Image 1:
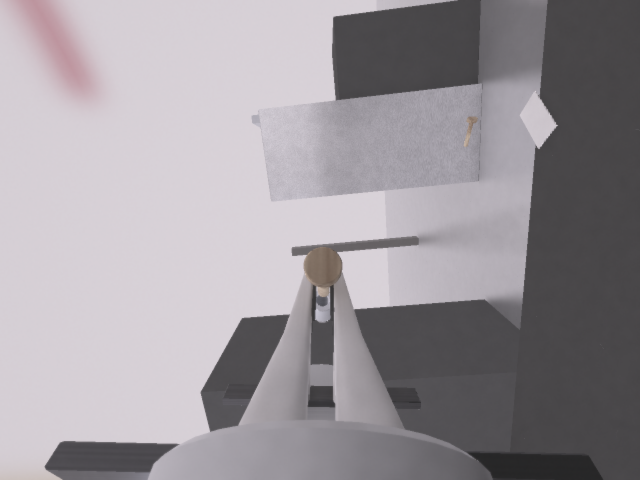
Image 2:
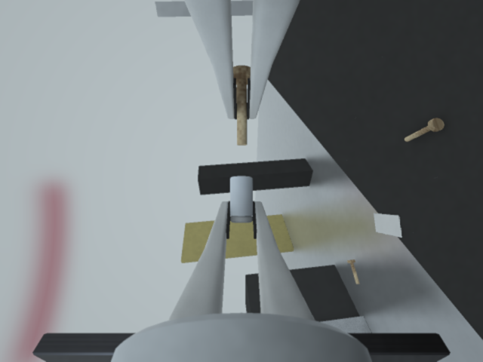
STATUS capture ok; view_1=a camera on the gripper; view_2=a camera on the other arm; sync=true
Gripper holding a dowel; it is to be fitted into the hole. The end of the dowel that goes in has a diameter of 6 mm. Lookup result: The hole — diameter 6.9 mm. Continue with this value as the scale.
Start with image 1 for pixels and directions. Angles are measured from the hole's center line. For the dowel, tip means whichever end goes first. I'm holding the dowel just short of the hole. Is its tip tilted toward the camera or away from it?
Away from the camera.

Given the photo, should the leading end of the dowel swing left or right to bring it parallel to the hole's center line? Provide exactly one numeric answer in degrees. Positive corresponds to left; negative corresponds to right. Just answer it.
+1

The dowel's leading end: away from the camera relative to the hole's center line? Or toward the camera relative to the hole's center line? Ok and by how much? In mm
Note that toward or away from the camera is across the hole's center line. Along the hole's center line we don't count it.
toward, 1.7 mm

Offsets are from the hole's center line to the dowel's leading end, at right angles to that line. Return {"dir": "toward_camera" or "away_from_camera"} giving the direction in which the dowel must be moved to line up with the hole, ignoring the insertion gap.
{"dir": "away_from_camera"}
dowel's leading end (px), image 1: (323, 291)
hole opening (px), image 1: (322, 300)
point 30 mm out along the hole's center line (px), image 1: (322, 280)
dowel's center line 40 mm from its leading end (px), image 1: (323, 267)
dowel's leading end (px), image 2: (242, 144)
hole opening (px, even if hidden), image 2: (241, 177)
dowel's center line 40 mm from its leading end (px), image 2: (241, 77)
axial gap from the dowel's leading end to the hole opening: 19.4 mm
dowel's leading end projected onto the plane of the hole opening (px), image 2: (242, 177)
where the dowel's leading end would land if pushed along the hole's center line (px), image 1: (323, 303)

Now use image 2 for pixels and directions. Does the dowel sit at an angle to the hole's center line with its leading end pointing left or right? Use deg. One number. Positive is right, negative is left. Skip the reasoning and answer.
+1
